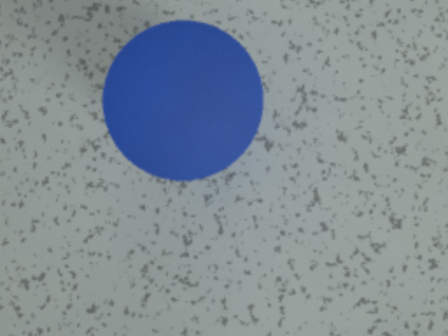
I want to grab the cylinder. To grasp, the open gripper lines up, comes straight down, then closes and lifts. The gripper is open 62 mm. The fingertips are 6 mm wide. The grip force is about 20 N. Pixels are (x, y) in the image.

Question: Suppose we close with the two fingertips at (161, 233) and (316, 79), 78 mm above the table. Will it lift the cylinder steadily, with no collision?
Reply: No.
